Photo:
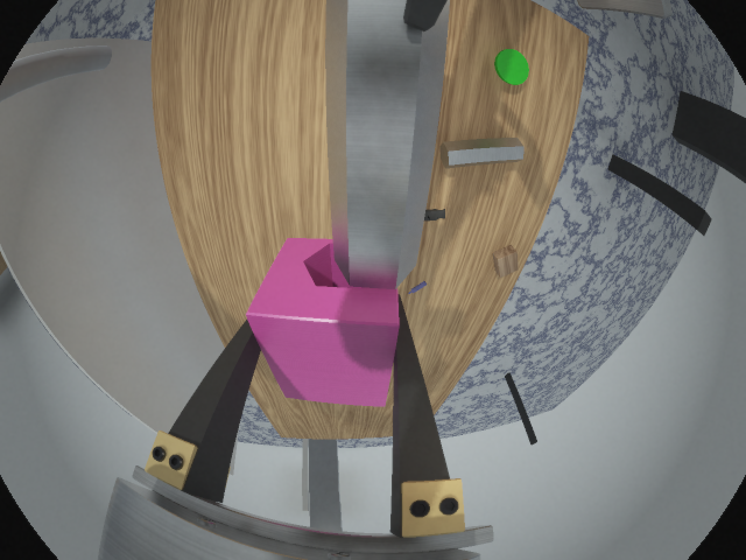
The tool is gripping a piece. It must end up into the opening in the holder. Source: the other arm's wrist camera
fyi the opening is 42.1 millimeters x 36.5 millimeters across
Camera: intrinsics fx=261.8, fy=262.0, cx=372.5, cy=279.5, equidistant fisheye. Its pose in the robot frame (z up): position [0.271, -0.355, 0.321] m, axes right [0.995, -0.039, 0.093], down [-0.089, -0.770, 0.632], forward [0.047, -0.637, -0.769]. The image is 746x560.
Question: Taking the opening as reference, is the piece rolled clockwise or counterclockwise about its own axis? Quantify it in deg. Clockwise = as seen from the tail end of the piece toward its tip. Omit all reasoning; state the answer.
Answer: 1° clockwise
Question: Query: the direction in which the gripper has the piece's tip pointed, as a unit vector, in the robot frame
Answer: [-0.06, -0.99, -0.08]
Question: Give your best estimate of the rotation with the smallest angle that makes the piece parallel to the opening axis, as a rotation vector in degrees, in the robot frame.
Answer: [-5, 0, 0]
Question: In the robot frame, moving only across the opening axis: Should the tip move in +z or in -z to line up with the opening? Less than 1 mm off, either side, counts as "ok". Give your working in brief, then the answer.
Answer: Move right ≈ -14.8 mm, along [1.00, -0.07, 0.05]
Move away from the camera ≈ 5.3 mm, along [0.05, 0.00, -1.00]
z: -14.8 × 0.05 + 5.3 × -1.0 = -6.0 mm
So: -z
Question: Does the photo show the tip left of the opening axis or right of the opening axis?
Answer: right
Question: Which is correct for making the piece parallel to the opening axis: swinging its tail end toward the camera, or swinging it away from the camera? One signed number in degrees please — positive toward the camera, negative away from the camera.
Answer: -5
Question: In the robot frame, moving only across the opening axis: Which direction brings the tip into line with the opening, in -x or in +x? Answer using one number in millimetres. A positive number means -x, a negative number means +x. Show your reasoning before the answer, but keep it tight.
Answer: Move right ≈ -14.8 mm, along [1.00, -0.07, 0.05]
Move away from the camera ≈ 5.3 mm, along [0.05, 0.00, -1.00]
x: -14.8 × 1.0 + 5.3 × 0.05 = -14.5 mm
So: +14.5
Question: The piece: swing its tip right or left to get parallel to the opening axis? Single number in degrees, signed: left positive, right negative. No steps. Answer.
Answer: 0
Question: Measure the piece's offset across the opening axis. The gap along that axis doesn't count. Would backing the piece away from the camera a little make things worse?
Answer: No
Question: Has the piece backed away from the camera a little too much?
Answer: No
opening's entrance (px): (344, 263)
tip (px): (375, 262)
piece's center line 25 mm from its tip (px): (377, 216)
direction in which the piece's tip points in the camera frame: [-0.03, 0.72, 0.69]
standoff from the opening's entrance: 4.2 mm
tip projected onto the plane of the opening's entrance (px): (374, 269)
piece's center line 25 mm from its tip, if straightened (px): (377, 213)
